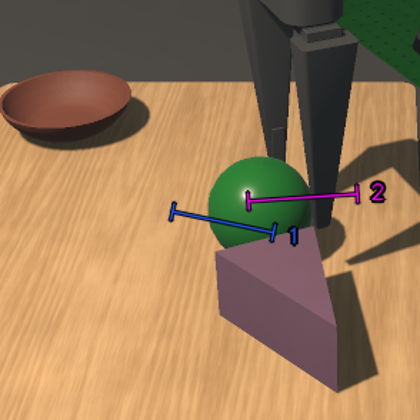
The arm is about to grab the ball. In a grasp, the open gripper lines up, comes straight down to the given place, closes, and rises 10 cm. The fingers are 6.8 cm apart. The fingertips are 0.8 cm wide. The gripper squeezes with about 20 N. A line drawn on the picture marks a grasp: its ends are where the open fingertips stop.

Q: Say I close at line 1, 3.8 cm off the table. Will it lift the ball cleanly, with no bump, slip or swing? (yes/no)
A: no
